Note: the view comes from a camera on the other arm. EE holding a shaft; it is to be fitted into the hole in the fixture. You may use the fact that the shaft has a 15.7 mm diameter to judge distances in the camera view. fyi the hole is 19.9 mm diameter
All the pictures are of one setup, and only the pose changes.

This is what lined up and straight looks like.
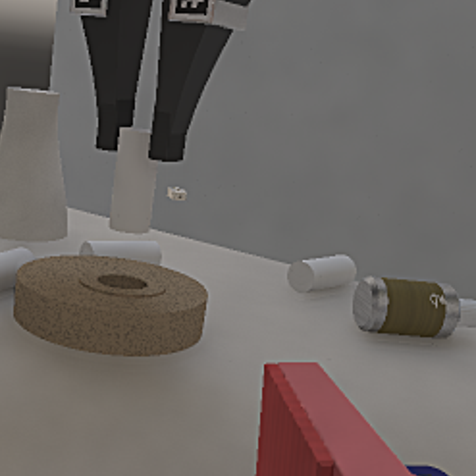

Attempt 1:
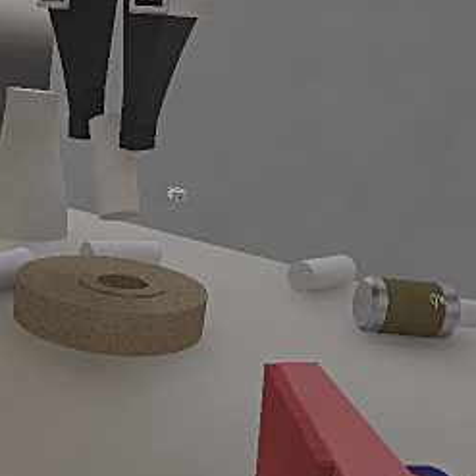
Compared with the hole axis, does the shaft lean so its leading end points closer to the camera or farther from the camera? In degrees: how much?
23° closer
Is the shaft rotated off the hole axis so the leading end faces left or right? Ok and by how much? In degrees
13° right
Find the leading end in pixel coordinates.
(119, 215)
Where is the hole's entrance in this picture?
(122, 281)

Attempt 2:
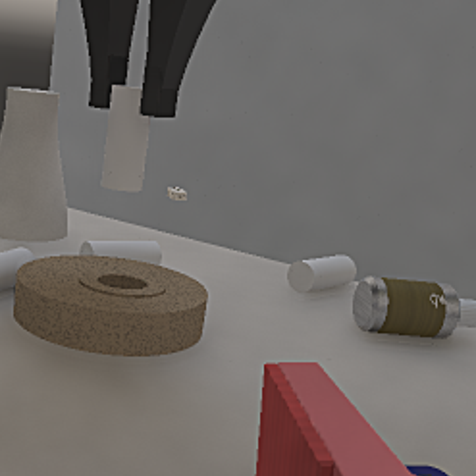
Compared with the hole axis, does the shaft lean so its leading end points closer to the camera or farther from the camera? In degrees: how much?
0°
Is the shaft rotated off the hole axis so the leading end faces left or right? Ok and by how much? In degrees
0°
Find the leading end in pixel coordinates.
(121, 187)
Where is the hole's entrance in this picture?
(122, 281)

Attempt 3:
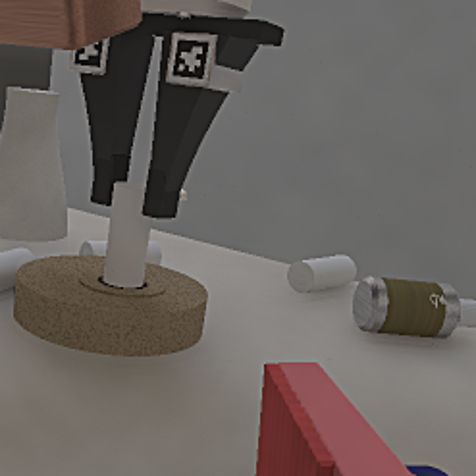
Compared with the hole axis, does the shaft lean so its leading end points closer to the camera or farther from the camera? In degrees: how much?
0°
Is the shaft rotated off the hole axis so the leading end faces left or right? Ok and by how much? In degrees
0°
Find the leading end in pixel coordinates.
(123, 281)
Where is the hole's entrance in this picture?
(122, 281)

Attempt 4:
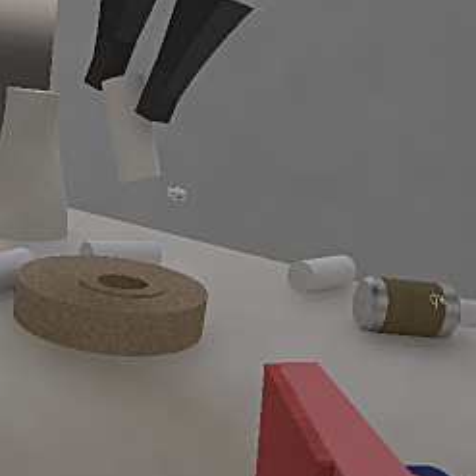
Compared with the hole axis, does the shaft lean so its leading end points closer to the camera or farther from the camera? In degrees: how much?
8° closer
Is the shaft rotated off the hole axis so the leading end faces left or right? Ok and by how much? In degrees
17° right
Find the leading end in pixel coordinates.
(140, 179)
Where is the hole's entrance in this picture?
(122, 281)

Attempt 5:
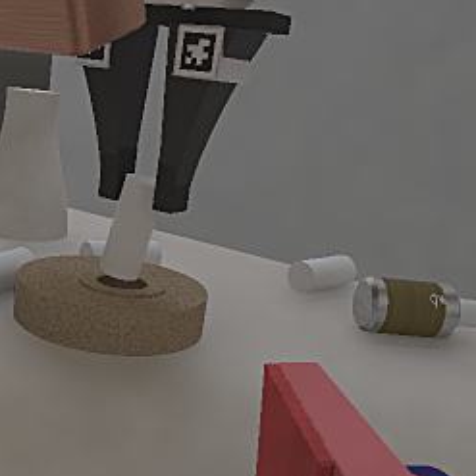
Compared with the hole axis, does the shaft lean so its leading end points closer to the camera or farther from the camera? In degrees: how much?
4° farther
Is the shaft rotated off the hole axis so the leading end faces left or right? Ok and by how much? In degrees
10° left
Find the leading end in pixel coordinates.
(118, 271)
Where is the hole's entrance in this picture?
(122, 281)

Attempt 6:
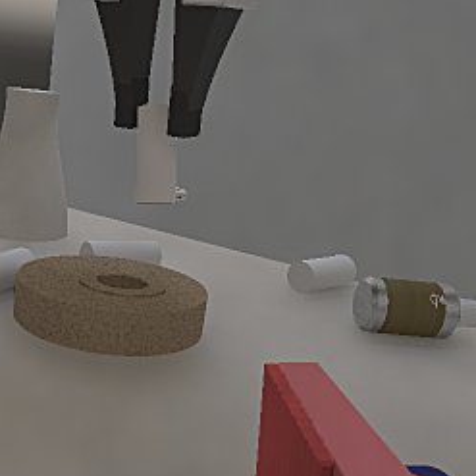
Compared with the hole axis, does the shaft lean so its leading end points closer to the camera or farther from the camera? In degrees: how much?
14° closer
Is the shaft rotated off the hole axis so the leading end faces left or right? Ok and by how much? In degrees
6° right
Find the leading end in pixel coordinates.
(155, 203)
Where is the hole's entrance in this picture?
(122, 281)

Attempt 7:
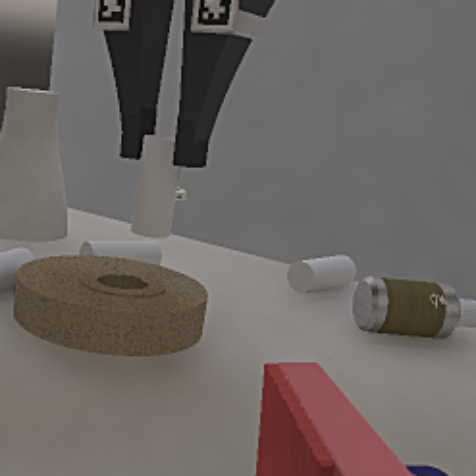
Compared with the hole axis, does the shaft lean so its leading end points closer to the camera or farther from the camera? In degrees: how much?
2° farther
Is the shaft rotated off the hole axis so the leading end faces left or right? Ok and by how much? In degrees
1° left
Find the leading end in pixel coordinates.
(149, 232)
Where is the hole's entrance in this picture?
(122, 281)
